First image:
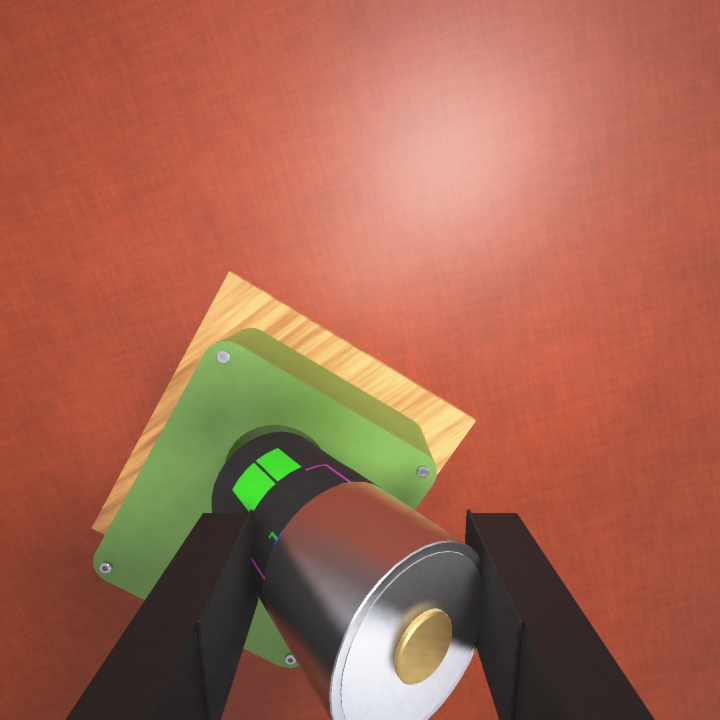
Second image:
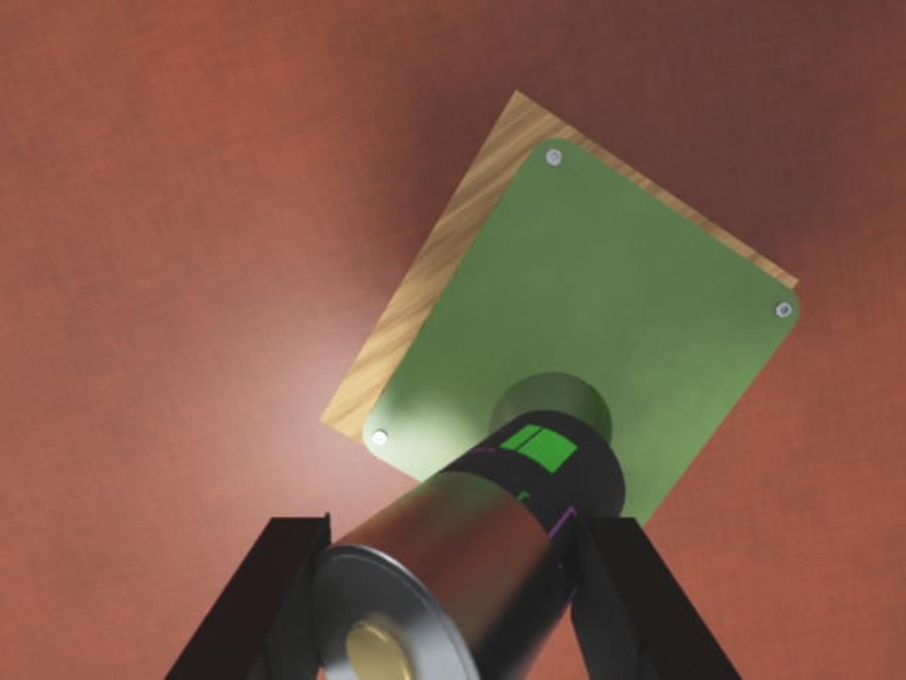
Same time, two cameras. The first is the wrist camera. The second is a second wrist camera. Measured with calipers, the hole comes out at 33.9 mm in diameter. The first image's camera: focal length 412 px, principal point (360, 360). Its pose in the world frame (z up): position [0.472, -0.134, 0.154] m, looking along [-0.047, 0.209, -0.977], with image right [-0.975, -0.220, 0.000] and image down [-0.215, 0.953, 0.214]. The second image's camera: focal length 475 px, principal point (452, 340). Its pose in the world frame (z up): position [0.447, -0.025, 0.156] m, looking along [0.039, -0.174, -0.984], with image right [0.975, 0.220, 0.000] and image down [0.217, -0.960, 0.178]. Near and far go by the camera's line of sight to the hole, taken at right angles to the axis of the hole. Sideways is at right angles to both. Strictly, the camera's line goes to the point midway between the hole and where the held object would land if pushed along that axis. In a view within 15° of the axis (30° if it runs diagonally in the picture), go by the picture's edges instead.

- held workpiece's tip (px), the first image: (271, 488)
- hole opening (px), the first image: (277, 474)
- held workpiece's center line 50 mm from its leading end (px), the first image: (379, 600)
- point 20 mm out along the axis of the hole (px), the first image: (262, 510)
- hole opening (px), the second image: (550, 432)
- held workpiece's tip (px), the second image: (555, 475)
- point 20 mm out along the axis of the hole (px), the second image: (567, 464)
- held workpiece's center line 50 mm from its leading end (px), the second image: (430, 608)
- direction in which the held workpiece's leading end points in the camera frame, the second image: [0.56, -0.18, 0.81]
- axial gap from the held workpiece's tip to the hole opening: 16.5 mm
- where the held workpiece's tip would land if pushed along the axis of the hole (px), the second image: (542, 447)
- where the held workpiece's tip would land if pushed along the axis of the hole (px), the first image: (282, 461)

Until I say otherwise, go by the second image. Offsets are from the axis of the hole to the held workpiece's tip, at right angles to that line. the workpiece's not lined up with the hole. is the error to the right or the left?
to the left

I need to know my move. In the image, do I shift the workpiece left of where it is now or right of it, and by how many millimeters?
Right of it, 3.8 mm

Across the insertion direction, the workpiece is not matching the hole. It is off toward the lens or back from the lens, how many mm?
Back from the lens, 3.1 mm.

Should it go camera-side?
Yes.

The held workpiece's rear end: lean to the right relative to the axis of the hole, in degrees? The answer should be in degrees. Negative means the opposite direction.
-31

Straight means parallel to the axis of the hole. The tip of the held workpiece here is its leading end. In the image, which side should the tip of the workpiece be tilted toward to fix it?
Left

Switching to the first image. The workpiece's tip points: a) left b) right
a

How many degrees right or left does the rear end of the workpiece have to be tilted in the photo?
30° left.
